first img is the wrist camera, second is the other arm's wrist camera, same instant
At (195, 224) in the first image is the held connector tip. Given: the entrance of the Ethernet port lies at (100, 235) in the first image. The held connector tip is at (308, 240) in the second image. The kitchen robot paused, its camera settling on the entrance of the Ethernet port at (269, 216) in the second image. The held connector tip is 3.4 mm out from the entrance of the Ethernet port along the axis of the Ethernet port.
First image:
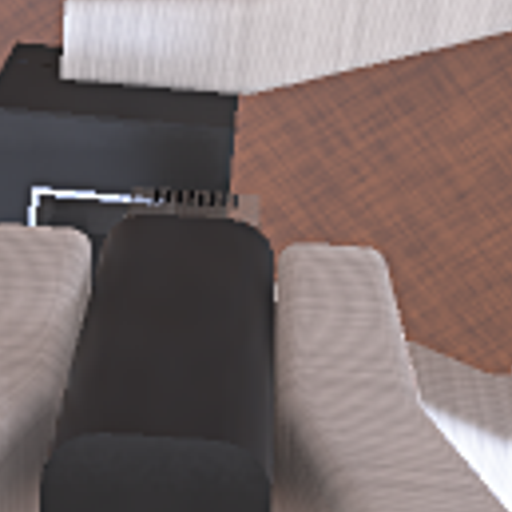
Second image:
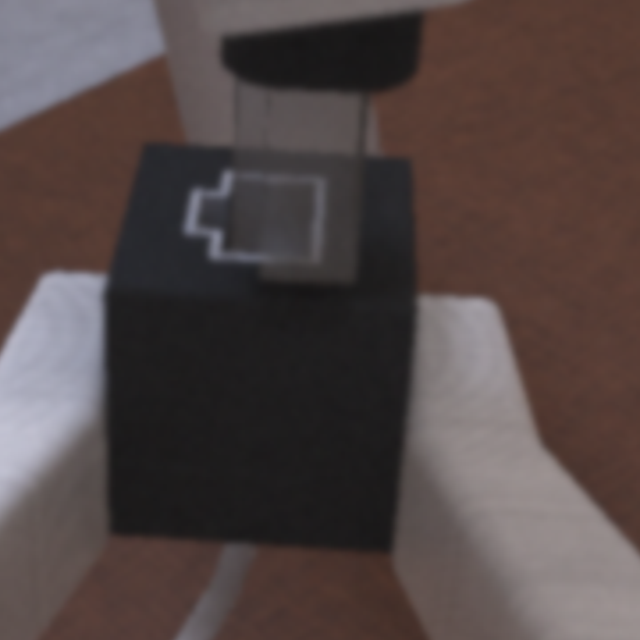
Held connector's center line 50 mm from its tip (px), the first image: (159, 496)
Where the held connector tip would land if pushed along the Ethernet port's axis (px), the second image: (306, 279)
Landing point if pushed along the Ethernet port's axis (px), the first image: (197, 211)

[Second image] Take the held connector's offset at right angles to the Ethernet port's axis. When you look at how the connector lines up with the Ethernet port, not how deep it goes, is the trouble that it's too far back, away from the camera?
No
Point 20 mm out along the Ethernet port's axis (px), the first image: (76, 321)
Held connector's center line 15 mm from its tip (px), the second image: (319, 49)

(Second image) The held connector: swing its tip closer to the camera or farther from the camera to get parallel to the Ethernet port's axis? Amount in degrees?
0°

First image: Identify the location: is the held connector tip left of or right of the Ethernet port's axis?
Right
